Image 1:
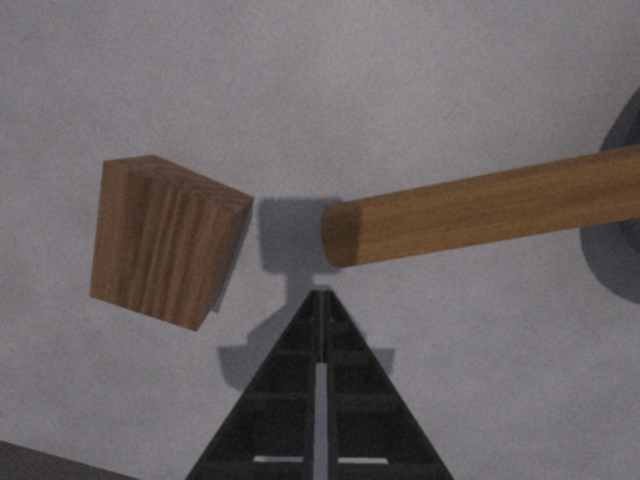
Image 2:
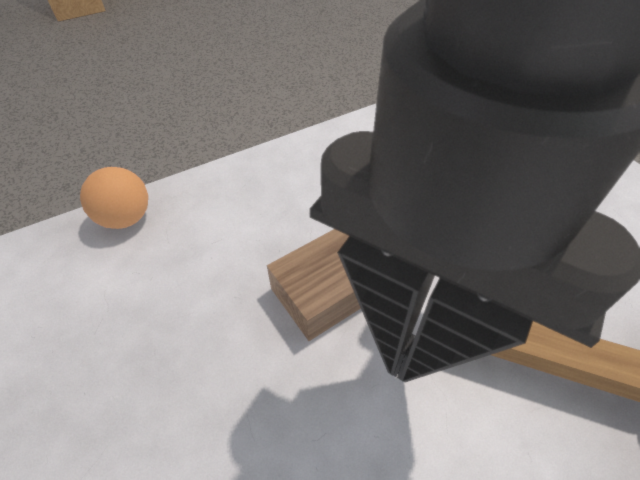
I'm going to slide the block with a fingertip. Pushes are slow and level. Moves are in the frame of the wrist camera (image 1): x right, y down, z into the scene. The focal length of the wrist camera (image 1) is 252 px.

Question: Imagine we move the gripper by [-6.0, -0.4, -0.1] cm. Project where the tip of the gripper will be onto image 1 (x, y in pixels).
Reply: [196, 292]

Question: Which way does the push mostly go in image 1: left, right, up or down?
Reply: left

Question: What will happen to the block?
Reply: It slides, and turns clockwise by about 25° (seen from above).

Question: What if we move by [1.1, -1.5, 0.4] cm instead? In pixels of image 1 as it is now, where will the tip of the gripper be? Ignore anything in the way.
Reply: [344, 268]
